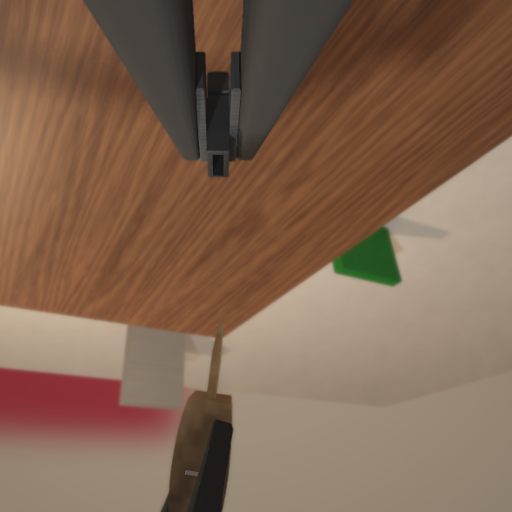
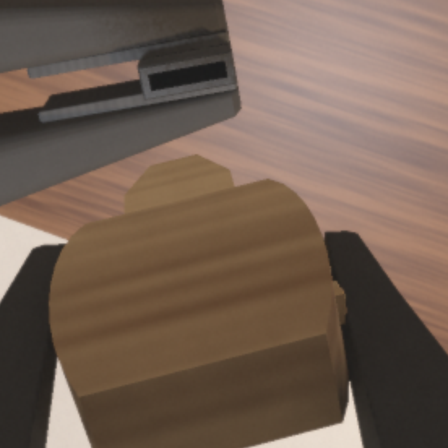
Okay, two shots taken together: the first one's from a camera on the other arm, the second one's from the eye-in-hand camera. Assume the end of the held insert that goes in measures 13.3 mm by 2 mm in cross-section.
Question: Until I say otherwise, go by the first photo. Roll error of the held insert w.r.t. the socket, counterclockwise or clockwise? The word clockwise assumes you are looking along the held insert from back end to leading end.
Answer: counterclockwise
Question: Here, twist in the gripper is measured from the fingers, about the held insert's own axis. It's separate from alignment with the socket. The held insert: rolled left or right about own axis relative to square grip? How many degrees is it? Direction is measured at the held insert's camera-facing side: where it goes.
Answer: 10 deg left
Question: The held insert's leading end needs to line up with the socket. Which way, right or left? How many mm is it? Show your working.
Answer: Leading end at (221, 323), socket at (218, 165)
Gap along the axis ≈ 46.5 mm
Pushed straight in, it lands at (220, 163)
Its miss has a component of 2.6 px right
Scale that way ≈ 3.32 px/mm
Offset = 2.6 / 3.32 = 0.8 mm
=> 0.8 mm left
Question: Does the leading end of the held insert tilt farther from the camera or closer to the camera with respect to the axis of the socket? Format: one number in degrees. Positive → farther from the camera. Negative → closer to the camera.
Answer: -4
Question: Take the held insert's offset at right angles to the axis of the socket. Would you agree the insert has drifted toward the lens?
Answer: Yes
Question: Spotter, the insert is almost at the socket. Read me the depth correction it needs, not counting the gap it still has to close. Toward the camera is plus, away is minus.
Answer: -1.3 mm
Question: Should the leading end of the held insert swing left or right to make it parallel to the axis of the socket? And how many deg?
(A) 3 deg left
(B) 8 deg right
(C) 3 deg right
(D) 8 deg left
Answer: D
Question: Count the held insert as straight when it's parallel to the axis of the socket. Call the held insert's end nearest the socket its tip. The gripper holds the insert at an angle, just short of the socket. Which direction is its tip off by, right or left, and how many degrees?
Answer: Right, 8 degrees
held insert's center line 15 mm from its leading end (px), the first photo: (213, 383)
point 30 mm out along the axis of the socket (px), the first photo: (218, 262)
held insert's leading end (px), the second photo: (174, 162)
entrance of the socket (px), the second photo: (187, 75)
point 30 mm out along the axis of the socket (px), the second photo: (186, 126)
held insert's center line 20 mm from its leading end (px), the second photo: (188, 248)
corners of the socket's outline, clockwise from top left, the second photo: (147, 74), (224, 60), (227, 77), (151, 91)
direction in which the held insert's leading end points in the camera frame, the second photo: [-0.14, -0.40, 0.91]
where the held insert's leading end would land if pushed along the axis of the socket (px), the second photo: (179, 73)
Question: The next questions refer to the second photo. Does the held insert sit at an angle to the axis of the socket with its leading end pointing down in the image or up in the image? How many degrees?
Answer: 7 deg up
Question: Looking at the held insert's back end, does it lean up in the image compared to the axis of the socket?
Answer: no
